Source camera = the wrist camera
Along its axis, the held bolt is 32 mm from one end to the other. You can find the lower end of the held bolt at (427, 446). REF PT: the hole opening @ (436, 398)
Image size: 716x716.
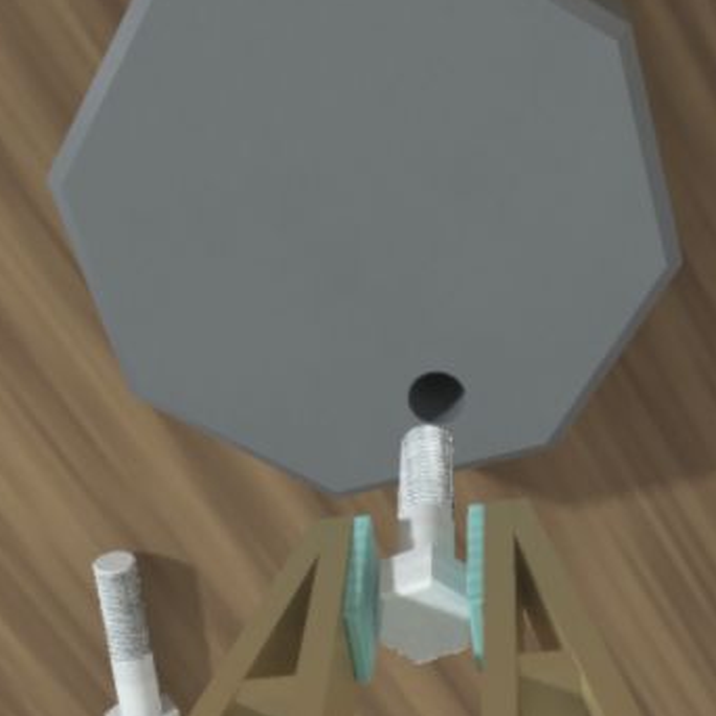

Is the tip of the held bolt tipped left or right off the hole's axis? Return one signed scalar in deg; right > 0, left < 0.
-1

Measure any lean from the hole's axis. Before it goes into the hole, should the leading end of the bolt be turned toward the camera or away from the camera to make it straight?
away
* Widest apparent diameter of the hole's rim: 58 px
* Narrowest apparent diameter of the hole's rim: 52 px
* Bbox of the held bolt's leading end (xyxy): [401, 424, 453, 467]
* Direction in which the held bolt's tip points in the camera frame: [0.00, -0.54, 0.84]
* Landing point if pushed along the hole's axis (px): (431, 398)
